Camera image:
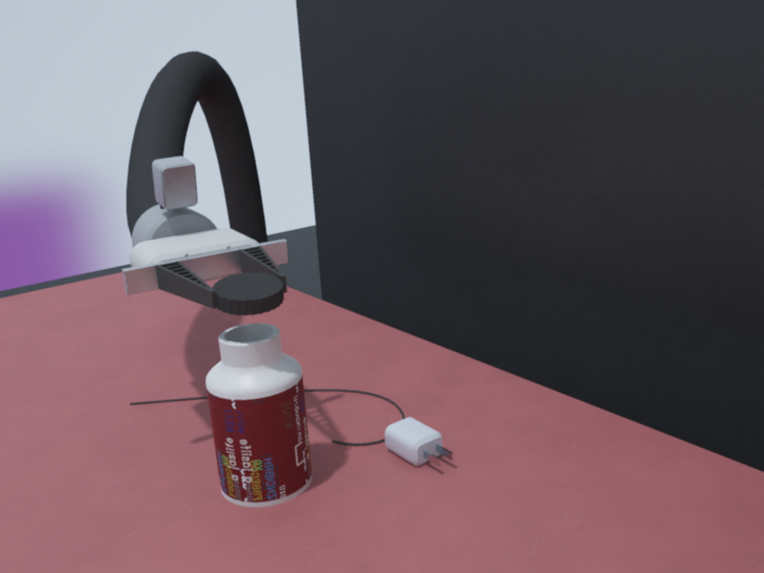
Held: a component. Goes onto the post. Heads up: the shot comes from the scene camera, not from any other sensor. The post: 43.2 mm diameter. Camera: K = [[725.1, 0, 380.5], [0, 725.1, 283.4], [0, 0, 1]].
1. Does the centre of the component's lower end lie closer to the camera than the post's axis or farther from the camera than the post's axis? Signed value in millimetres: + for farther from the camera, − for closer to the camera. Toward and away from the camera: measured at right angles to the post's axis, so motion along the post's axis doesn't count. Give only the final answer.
-2.3

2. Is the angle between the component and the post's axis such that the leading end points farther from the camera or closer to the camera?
Farther

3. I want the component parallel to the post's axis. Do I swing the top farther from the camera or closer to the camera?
Farther

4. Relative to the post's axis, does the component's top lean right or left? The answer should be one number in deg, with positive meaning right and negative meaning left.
3

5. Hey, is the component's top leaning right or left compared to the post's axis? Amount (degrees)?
3° right

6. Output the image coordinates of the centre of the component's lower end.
(249, 300)

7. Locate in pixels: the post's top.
(249, 333)

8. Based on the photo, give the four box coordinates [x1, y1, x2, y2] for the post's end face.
[219, 323, 278, 344]

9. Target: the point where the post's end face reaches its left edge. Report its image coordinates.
(219, 337)

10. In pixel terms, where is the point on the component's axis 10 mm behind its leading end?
(248, 287)

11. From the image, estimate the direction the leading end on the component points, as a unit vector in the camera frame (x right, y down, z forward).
[-0.02, 0.91, 0.40]

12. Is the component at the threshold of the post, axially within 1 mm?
No

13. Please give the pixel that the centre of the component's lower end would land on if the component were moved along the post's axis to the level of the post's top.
(253, 333)

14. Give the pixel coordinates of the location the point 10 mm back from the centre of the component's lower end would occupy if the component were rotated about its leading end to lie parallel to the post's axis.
(247, 286)
